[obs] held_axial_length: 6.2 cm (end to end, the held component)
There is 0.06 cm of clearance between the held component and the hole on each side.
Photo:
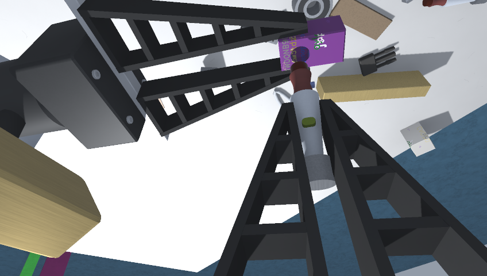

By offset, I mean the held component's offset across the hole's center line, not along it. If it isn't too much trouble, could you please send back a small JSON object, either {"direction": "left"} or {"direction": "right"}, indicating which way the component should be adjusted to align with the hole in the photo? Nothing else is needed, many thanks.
{"direction": "right"}
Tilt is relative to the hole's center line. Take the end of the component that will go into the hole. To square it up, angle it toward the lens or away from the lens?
Away from the lens
